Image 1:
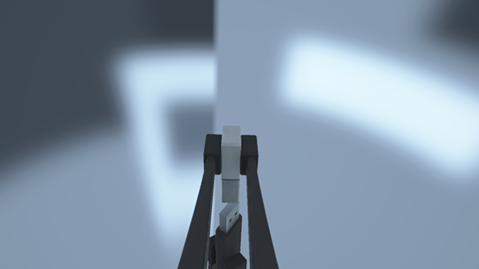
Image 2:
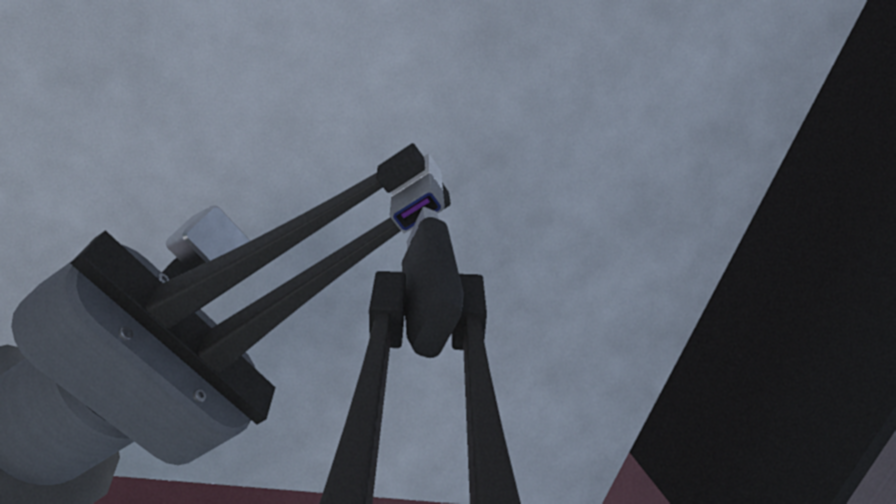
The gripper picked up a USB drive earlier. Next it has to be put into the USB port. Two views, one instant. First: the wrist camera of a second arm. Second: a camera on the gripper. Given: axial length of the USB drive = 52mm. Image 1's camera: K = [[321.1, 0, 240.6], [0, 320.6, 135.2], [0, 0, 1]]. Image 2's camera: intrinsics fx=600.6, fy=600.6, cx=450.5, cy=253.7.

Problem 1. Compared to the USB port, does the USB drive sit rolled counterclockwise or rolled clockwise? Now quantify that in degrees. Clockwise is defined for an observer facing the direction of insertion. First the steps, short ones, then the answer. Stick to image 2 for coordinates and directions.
Across its tip, its midline runs from (414, 224) to (428, 229)
Matched to the USB port, that would run from (417, 221) to (426, 232)
So it's rolled about 31° counterclockwise
=> Counterclockwise, 31 degrees

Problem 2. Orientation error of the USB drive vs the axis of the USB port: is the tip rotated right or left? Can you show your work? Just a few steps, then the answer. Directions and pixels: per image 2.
Tip at (421, 227)
50 mm back along its center line: (435, 324)
If it were straight, that would be at (424, 332)
The difference has a component of 11.9 px right
At about 4.7 px/mm, that's 11.9 / 4.7 = 2.5 mm
Its back end leans asin(2.5 / 50) = 3° that way, so its tip points left
=> Left

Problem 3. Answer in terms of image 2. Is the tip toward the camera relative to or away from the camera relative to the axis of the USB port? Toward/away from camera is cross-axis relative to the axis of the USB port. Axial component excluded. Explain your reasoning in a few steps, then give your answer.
Image 2: tip at (421, 227), USB port at (417, 211)
Image 1: tip at (229, 207), USB port at (230, 191)
Let g be the gap along the axis, d the offset away from image 2's camera, and s the offset to the right in image 2
s ≈ 1.3 mm
In image 2 it looks 4.4 mm out along the axis: 0.43 g + 0.91 d - 0.01 s = 4.4
In image 1 it looks 7.8 mm out along the axis: 0.74 g + 0.37 d - 0.55 s = 7.8
Solving: g = 11.9 mm, d = -0.8 mm
=> Toward

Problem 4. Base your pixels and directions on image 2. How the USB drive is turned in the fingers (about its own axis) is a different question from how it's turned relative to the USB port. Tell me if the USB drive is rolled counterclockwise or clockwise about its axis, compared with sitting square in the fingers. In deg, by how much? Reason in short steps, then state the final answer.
Across its tip, its midline runs from (414, 224) to (428, 229)
Square in the fingers, that would run from (413, 227) to (429, 227)
So it's rolled about 23° clockwise
=> Clockwise, 23 degrees

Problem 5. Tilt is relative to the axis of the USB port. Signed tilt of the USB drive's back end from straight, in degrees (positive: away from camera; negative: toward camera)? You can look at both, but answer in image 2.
-2°

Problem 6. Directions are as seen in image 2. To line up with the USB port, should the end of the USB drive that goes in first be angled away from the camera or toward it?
toward
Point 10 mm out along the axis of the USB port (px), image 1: (229, 206)
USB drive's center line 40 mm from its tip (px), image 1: (228, 255)
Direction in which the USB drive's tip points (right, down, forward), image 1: [0.03, -0.81, -0.58]
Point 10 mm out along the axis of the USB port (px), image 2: (417, 226)
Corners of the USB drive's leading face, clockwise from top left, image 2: (423, 206), (437, 212), (420, 247), (406, 241)
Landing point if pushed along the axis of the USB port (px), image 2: (421, 209)
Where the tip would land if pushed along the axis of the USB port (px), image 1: (229, 189)
